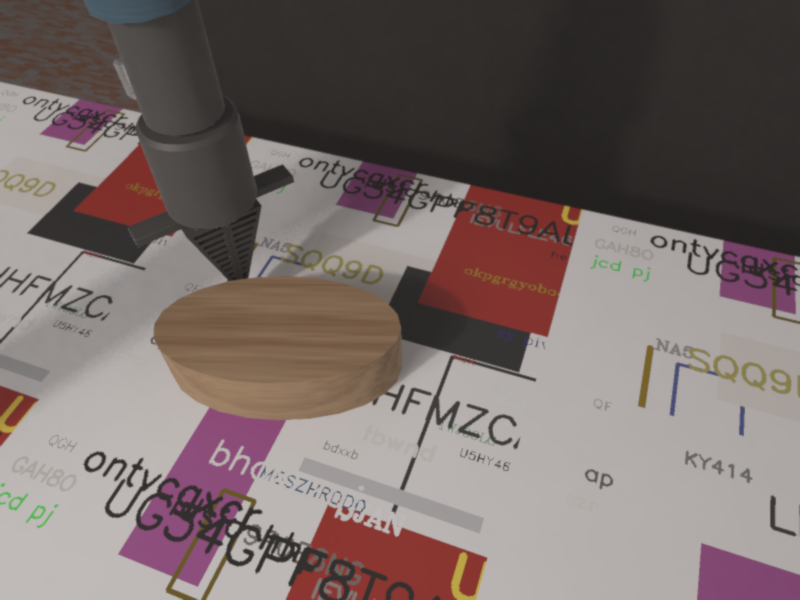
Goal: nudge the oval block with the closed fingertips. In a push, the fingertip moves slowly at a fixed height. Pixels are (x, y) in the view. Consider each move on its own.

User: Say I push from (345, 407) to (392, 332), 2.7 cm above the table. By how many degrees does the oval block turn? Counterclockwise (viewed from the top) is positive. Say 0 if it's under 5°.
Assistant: 24

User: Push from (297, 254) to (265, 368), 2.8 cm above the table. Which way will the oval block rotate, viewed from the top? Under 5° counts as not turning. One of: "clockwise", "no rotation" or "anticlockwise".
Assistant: anticlockwise

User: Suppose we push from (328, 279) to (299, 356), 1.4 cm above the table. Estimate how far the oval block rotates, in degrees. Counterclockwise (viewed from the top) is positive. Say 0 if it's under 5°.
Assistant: -20

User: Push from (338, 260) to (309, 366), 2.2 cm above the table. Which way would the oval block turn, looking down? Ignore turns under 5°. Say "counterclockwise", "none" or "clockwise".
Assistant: clockwise

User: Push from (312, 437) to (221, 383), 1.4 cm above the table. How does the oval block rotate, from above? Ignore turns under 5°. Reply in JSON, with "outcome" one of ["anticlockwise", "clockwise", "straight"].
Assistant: {"outcome": "clockwise"}

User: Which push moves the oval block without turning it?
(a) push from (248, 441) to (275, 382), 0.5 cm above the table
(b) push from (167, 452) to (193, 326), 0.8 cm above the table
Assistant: (a)

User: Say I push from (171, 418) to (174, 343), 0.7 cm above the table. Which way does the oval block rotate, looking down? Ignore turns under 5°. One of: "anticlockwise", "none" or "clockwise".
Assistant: clockwise

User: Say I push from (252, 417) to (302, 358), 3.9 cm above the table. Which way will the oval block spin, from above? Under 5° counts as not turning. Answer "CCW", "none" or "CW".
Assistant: CCW

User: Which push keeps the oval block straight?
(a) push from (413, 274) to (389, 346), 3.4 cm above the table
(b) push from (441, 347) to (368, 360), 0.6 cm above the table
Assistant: (b)
